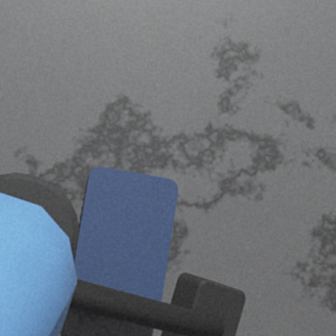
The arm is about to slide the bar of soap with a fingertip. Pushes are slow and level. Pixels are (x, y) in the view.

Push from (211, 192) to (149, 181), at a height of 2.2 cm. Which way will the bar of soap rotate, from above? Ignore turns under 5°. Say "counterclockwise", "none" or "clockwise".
counterclockwise

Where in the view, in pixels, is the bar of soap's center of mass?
(122, 242)

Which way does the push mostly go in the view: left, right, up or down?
left
